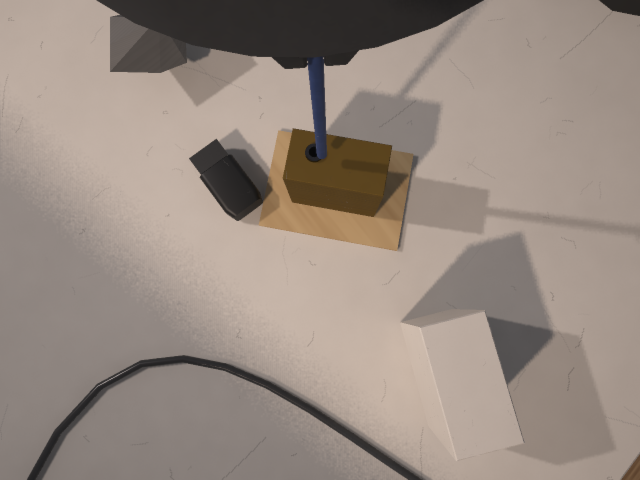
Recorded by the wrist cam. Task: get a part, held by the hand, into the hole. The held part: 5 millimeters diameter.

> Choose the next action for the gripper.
Move the part 3.7 mm to the left and 4.4 mm away from the viewer. Then guide it straight in.
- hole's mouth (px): (314, 151)
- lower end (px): (321, 154)
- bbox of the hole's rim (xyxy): [308, 146, 319, 157]
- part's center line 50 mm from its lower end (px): (319, 114)
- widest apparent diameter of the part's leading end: 10 px
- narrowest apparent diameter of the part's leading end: 10 px
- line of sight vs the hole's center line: 18°
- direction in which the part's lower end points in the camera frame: [0.03, 0.13, 0.99]
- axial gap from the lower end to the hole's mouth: 8.8 mm
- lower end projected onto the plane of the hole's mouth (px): (322, 159)
